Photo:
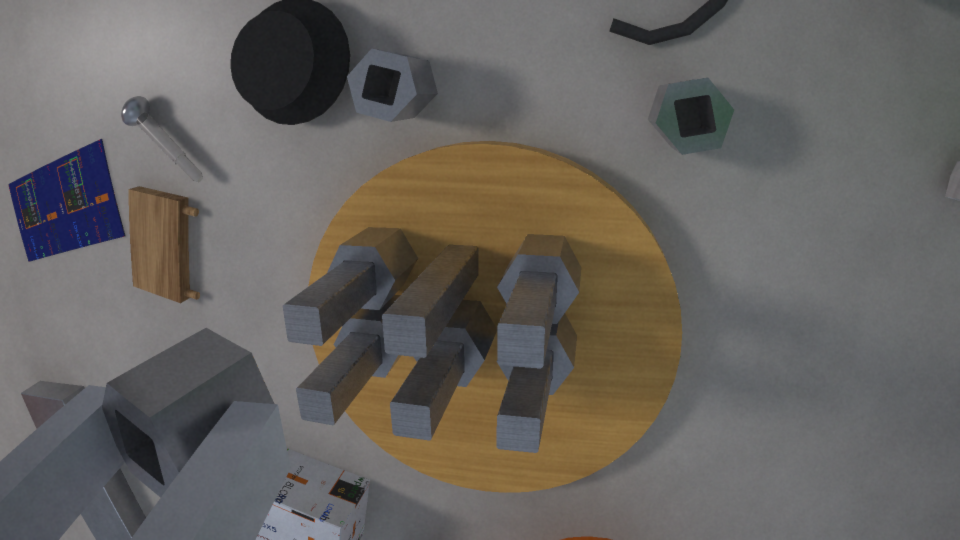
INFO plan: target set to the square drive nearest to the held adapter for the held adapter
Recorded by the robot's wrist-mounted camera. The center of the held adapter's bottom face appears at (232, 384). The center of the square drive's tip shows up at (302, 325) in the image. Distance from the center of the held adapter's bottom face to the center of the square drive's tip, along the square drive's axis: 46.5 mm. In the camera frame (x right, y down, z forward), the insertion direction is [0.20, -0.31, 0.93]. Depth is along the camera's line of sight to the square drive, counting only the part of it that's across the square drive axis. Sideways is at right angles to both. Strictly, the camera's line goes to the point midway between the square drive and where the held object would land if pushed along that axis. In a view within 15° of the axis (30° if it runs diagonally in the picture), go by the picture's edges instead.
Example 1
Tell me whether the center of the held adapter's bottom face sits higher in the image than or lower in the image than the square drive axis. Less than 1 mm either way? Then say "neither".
neither

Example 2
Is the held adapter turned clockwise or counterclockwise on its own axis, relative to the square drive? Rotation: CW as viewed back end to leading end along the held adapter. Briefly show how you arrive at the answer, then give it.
Across its leading end, its midline runs from (194, 361) to (276, 410)
Matched to the square drive, that would run from (195, 371) to (274, 399)
So it's rolled about 12° clockwise
So: clockwise

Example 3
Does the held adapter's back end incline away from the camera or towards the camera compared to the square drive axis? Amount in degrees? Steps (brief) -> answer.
If it were straight, the held adapter would be seen about 48° from end-on
It's seen about 58° from end-on
Its back end leans 58 - 48 = 10° away from the camera, so its leading end points towards the camera
So: away, 10 deg

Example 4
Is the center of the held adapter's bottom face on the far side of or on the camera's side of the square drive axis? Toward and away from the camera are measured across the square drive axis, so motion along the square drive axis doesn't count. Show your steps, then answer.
Leading end at (232, 384), square drive at (302, 325)
Gap along the axis ≈ 46.5 mm
Pushed straight on, it lands at (322, 308)
Its miss has a component of 26.2 px towards the camera
Scale that way ≈ 2.63 px/mm
Offset = 26.2 / 2.63 = 10.0 mm
So: camera's side
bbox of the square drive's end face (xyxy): [282, 303, 323, 346]
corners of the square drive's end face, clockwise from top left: (282, 303), (318, 307), (323, 346), (287, 341)
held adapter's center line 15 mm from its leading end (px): (184, 417)
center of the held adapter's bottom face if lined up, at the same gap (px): (212, 402)
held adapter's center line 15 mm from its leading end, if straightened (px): (193, 419)
